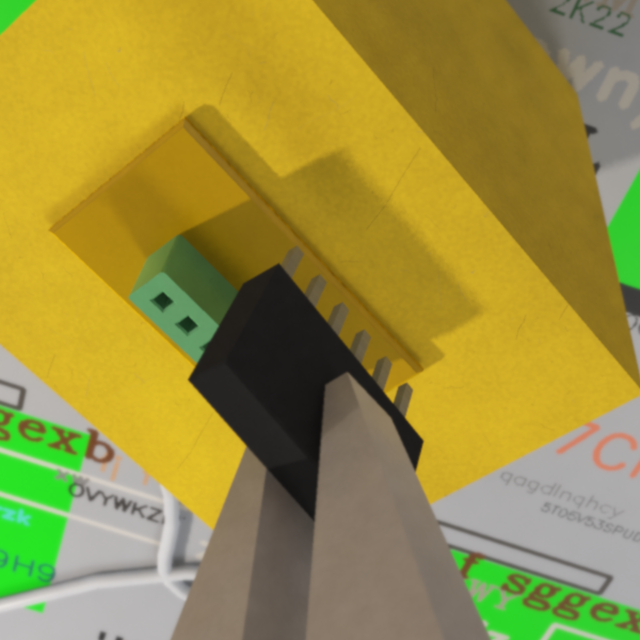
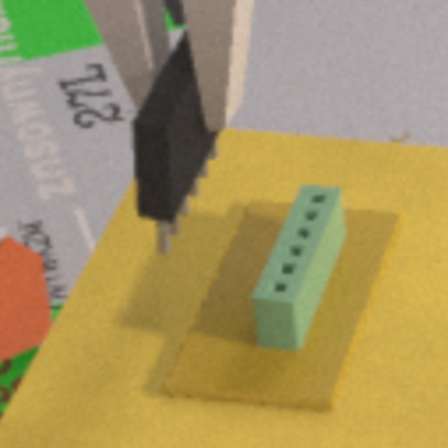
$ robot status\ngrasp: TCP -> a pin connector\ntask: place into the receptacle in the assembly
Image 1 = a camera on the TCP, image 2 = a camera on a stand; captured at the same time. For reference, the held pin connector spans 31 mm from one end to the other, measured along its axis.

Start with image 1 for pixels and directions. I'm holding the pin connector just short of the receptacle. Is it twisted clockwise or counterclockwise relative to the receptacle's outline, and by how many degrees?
Clockwise, 3 degrees.

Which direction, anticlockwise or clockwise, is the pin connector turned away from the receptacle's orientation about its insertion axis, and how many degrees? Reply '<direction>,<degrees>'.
clockwise,3

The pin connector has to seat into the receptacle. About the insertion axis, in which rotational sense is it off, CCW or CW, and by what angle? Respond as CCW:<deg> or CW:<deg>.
CW:3

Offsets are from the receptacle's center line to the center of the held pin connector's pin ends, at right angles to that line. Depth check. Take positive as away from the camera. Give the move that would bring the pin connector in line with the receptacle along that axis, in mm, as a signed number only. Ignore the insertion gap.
+14

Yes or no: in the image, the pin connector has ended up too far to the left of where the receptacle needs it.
No

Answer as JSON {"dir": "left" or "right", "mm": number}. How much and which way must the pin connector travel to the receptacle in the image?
{"dir": "left", "mm": 16}

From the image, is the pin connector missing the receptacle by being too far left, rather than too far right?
No

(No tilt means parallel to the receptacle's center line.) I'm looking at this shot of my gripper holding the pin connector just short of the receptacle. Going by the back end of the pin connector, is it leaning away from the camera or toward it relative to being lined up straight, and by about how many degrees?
Away from the camera, 2°

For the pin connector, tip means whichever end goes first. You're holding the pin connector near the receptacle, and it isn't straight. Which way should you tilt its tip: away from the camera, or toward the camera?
away

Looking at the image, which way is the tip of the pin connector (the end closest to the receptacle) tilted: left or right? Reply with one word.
right

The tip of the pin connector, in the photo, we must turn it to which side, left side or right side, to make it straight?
left
